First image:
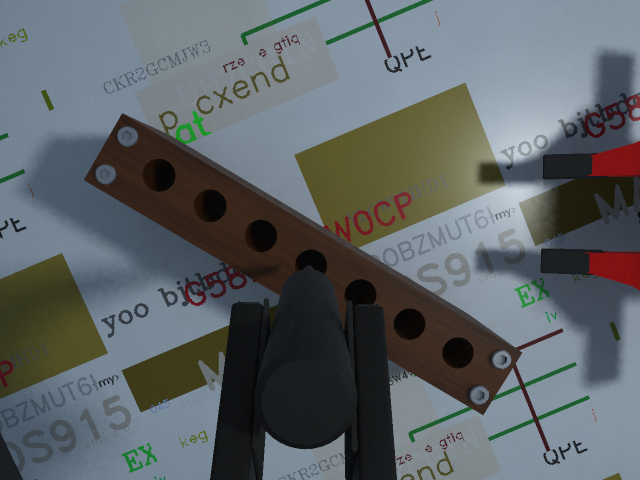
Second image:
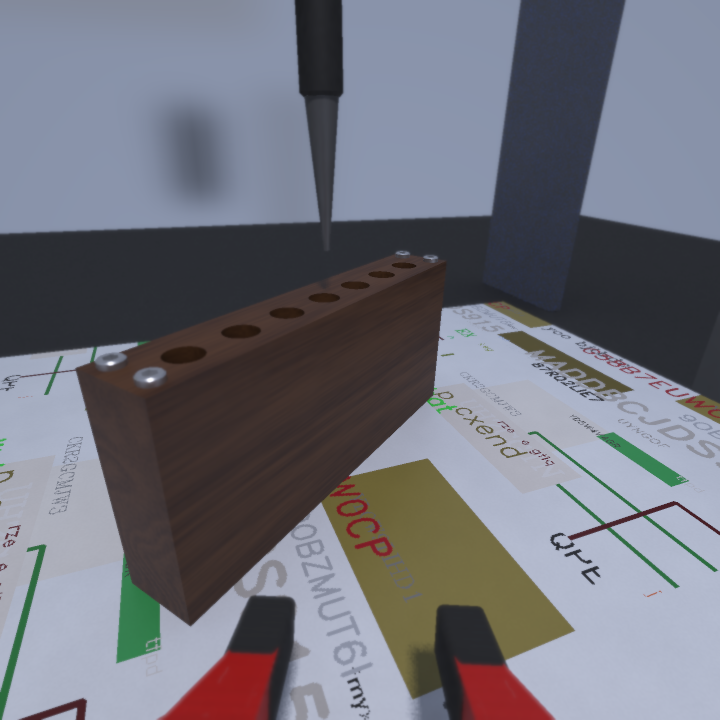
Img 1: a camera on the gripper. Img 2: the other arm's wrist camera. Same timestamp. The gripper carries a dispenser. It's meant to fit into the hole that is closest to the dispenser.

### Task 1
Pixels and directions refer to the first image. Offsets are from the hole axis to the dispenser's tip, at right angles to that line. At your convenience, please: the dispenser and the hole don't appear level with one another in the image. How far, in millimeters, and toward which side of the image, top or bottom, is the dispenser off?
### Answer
Toward the top, 1 mm
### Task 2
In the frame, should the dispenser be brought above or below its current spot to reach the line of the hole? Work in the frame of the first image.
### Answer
Below
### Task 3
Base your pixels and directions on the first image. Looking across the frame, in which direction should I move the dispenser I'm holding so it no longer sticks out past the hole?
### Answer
To the right.
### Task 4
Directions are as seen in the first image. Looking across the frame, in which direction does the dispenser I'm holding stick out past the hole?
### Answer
To the left.
